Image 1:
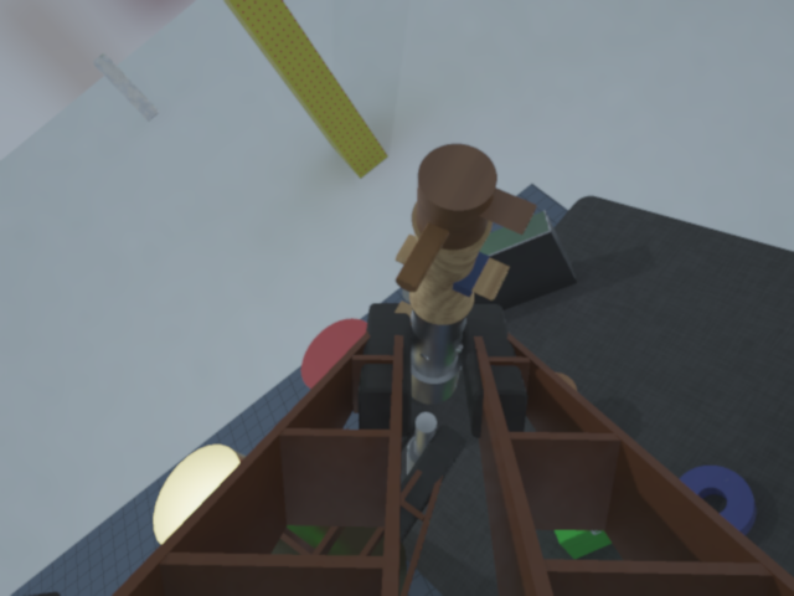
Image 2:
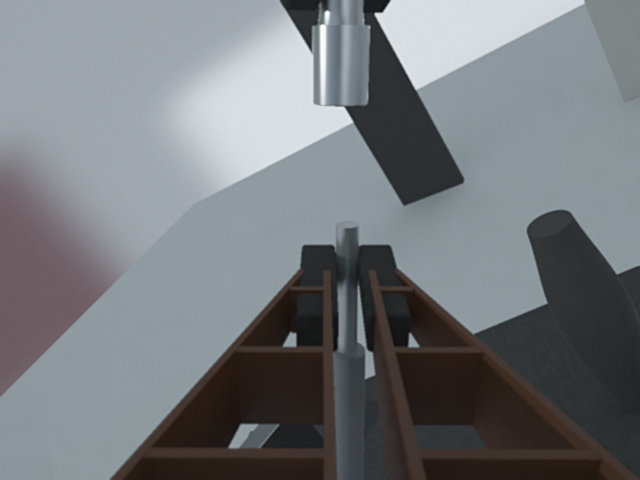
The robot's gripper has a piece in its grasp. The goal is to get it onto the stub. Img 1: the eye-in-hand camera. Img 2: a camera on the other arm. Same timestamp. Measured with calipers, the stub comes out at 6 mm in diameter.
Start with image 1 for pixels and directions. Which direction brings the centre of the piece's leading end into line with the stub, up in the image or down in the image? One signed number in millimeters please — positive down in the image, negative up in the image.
3.6
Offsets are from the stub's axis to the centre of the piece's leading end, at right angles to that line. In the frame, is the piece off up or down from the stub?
up
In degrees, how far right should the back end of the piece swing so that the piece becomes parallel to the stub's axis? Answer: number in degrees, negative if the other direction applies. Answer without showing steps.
0
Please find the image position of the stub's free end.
[426, 422]
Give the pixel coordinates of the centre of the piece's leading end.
[430, 378]
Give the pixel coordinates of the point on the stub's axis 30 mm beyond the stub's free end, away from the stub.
[429, 392]
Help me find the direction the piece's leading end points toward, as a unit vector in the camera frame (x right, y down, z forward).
[0.01, 0.40, 0.92]
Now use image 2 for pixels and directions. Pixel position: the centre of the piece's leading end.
[340, 104]
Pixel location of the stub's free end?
[347, 224]
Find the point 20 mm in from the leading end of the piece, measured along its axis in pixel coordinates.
[341, 14]
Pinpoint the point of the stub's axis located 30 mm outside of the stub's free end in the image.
[348, 103]
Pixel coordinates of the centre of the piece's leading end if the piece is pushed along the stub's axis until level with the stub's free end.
[340, 220]
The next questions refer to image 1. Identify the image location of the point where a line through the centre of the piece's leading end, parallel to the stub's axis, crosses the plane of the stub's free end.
[427, 410]
